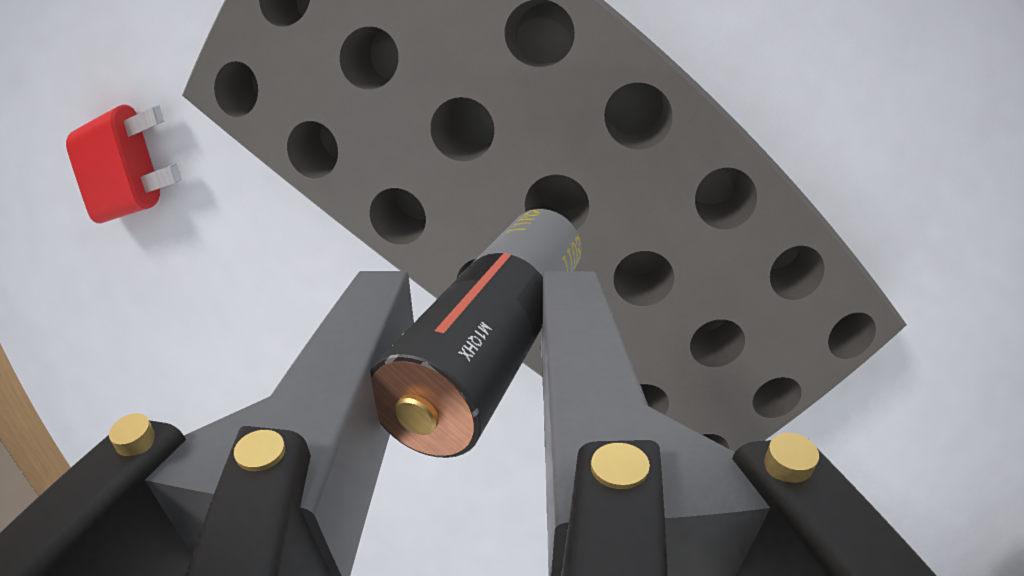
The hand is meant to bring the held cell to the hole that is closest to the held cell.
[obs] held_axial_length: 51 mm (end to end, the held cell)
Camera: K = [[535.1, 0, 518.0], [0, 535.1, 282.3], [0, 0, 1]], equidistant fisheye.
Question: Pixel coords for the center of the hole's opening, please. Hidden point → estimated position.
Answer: (556, 205)
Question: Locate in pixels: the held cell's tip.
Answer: (544, 245)
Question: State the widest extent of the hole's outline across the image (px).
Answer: 65 px
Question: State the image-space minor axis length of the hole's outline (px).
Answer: 61 px
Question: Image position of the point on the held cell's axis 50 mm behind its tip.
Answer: (419, 411)
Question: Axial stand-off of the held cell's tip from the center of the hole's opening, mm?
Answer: 34 mm
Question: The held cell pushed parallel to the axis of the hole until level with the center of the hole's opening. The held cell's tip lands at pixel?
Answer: (557, 191)
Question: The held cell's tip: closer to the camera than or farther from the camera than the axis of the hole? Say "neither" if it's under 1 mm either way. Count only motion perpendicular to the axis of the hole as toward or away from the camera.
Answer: closer
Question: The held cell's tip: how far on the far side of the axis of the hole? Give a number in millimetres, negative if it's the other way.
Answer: -4
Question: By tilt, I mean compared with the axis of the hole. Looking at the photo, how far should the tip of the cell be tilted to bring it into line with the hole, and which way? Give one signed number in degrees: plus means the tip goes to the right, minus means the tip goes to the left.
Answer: -10°
